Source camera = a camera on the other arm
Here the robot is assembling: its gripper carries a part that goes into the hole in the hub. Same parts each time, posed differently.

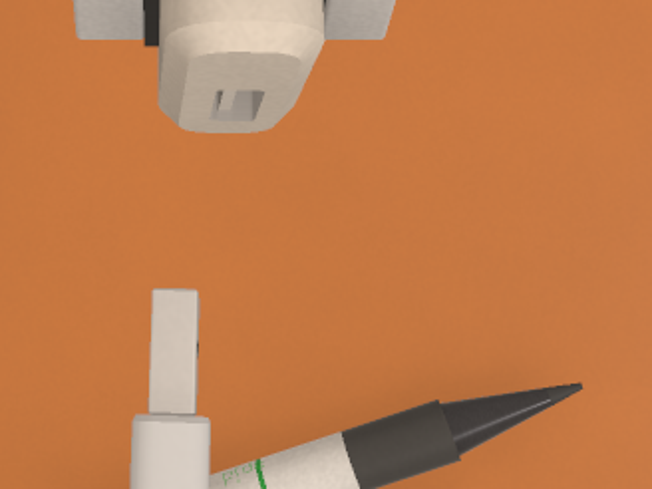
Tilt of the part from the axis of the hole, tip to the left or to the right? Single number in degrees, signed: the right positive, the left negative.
+2
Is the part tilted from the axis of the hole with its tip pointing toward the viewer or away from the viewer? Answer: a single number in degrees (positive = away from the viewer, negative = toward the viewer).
-2
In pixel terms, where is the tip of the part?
(177, 293)
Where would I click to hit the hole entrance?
(236, 106)
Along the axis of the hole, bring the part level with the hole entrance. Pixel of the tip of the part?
(176, 106)

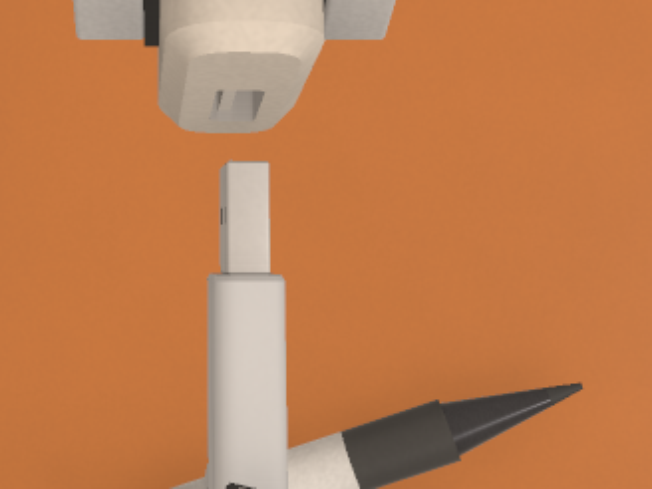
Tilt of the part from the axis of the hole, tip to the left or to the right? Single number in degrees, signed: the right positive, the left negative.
0
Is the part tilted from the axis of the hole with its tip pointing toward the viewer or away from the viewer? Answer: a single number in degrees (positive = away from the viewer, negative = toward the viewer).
-9
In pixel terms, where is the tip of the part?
(243, 164)
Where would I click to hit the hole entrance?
(236, 106)
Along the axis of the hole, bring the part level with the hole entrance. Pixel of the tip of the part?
(242, 123)

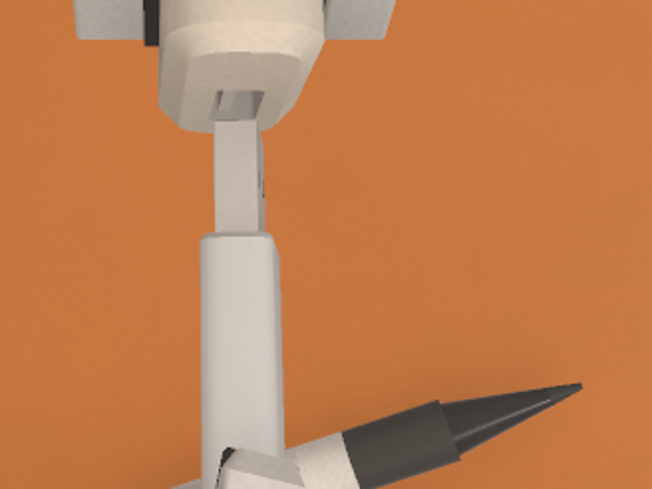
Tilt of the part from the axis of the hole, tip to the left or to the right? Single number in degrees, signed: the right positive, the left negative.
0
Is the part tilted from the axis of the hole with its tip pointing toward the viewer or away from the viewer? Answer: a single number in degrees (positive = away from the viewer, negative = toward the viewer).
0
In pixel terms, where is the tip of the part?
(239, 132)
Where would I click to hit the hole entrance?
(236, 106)
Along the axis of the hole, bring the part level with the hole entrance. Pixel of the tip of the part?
(238, 111)

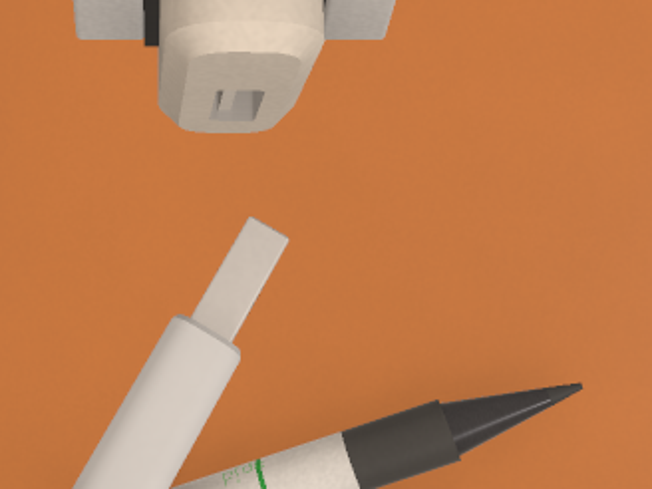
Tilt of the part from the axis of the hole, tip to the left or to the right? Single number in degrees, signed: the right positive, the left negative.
+30
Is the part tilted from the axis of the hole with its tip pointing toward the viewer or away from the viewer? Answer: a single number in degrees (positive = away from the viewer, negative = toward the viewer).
+9
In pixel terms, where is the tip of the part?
(263, 241)
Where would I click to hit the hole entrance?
(236, 106)
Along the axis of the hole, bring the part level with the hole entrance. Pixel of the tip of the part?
(259, 98)

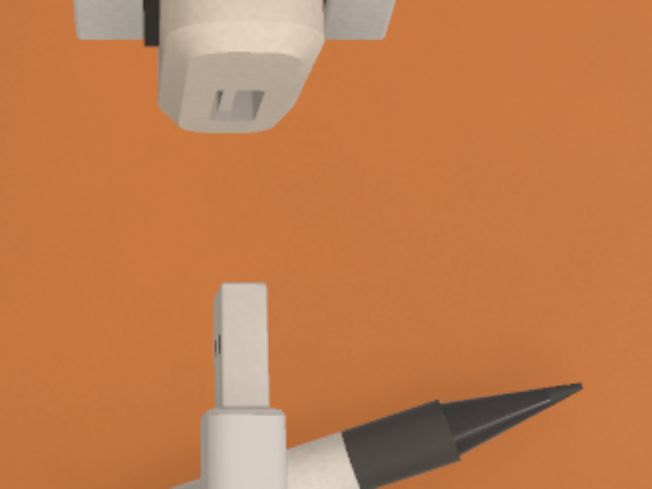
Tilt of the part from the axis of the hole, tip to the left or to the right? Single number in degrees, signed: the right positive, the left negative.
0
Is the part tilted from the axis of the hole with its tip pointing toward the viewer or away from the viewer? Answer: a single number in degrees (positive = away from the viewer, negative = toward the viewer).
0
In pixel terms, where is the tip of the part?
(239, 289)
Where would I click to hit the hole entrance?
(236, 106)
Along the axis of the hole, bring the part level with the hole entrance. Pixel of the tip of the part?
(236, 106)
